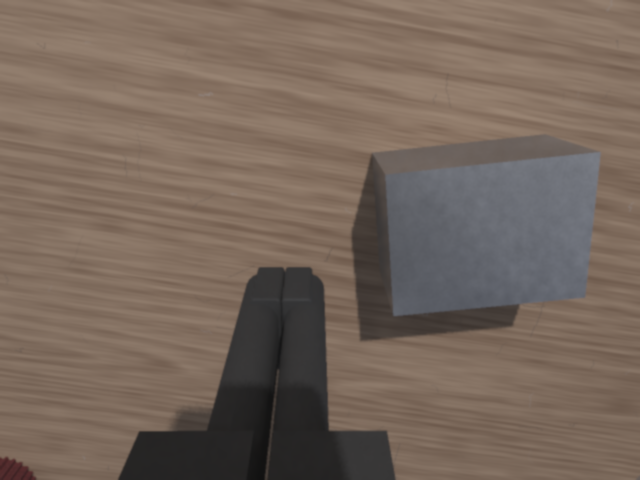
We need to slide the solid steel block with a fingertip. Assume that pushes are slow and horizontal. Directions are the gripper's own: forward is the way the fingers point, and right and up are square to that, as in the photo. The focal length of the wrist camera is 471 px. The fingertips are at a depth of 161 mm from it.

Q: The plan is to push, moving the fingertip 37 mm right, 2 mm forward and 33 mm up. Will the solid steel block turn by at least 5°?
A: Yes.
